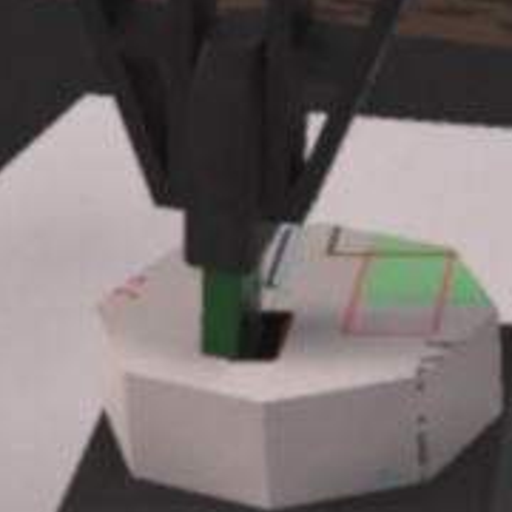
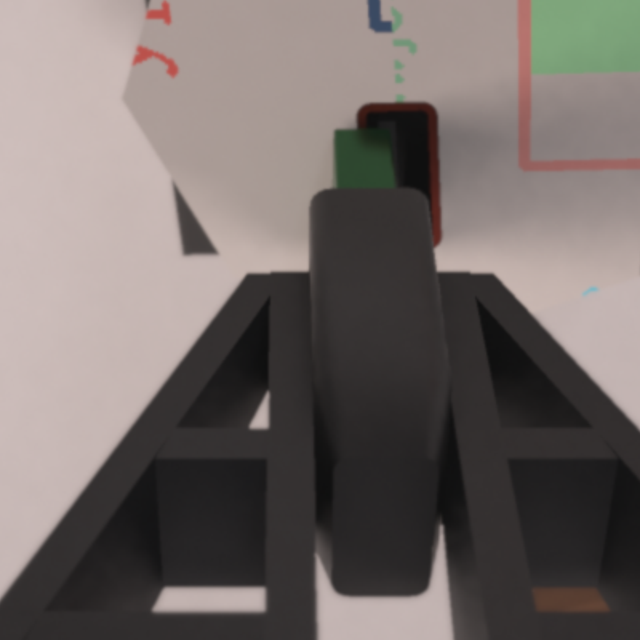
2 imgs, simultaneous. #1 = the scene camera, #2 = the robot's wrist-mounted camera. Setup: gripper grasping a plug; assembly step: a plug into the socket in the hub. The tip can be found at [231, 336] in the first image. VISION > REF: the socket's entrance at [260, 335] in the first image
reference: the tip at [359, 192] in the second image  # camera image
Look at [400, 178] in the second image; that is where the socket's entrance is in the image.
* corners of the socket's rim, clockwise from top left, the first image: [248, 312], [289, 312], [272, 360], [230, 359]
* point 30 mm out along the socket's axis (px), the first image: [243, 99]
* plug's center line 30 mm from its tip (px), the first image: [239, 100]
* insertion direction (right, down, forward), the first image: [0.05, 0.92, 0.39]
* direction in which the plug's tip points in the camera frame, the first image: [-0.05, 0.91, 0.40]
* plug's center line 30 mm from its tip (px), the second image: [376, 434]
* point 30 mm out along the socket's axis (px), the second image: [380, 419]
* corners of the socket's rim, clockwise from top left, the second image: [364, 111], [428, 109], [433, 242], [373, 243]
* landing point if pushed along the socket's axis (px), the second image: [360, 189]
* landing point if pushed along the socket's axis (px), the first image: [231, 339]
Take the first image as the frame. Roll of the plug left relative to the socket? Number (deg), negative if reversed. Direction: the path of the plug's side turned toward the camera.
4.9
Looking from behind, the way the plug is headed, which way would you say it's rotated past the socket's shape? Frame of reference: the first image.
Clockwise.
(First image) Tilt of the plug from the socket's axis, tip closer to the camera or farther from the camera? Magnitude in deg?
farther, 1.3°
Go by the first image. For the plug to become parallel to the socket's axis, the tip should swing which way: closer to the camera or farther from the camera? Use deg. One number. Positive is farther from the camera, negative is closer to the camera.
-1.3
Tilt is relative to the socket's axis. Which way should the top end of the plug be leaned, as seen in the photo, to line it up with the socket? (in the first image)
Left
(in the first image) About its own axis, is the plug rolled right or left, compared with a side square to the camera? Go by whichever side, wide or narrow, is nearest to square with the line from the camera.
left
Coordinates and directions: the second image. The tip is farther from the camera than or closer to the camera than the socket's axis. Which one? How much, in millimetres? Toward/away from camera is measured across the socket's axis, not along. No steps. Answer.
farther, 1.4 mm
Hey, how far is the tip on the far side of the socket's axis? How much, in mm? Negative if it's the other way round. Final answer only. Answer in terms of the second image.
1.4
